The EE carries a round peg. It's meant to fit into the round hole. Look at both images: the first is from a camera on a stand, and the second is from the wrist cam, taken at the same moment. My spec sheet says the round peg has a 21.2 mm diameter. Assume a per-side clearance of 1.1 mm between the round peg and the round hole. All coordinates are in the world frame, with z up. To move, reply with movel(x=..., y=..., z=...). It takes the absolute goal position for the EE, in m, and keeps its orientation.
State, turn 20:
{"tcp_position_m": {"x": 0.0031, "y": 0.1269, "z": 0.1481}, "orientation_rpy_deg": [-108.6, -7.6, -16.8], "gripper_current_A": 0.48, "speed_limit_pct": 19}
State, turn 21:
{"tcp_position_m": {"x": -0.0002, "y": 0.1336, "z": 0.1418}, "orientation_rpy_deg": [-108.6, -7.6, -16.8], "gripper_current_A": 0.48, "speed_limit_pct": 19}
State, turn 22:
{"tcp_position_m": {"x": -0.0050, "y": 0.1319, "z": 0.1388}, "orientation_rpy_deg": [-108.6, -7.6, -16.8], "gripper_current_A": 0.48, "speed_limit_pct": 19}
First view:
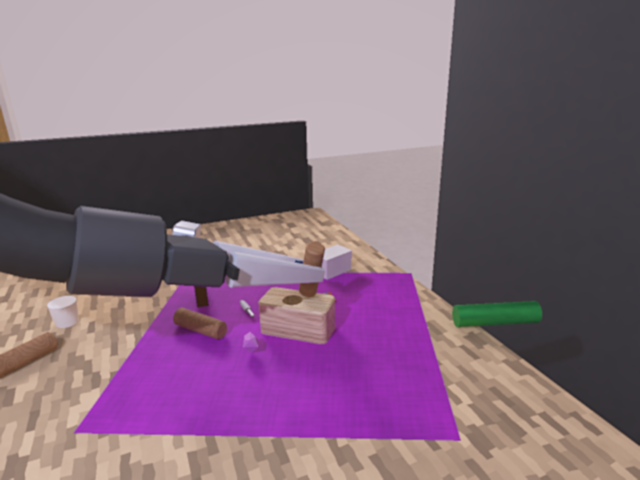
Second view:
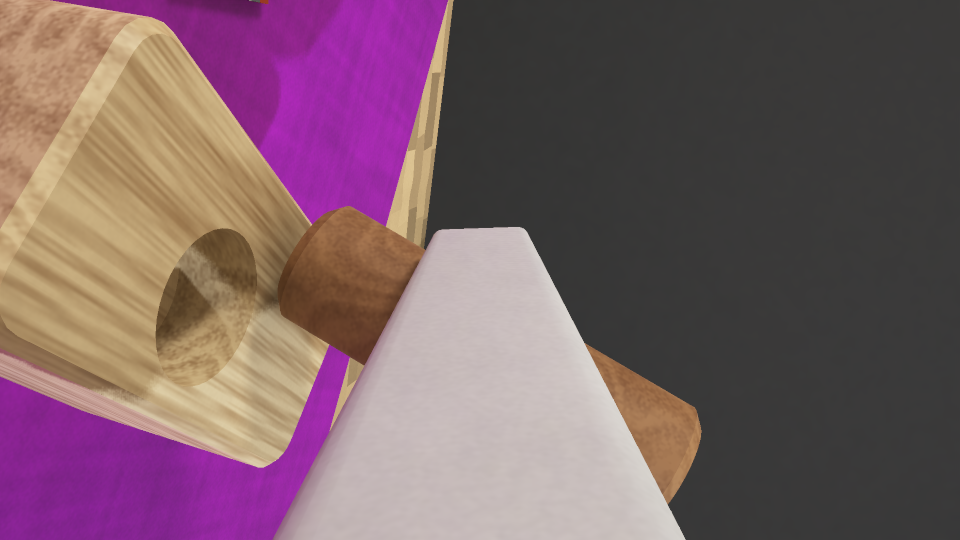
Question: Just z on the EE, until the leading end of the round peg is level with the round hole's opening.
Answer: movel(x=-0.0050, y=0.1319, z=0.1345)

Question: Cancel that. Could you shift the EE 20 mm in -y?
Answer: movel(x=-0.0050, y=0.1119, z=0.1388)

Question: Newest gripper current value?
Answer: 0.48 A

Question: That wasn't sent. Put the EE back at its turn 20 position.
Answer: movel(x=0.0031, y=0.1269, z=0.1481)
